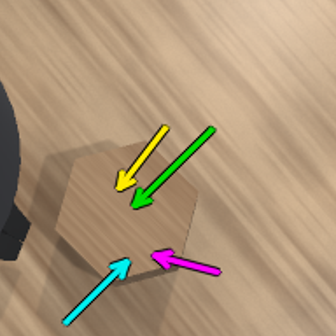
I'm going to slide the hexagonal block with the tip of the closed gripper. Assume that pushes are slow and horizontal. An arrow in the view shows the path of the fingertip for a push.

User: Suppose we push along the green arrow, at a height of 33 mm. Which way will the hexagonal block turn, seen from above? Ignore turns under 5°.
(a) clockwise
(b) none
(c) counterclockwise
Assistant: b
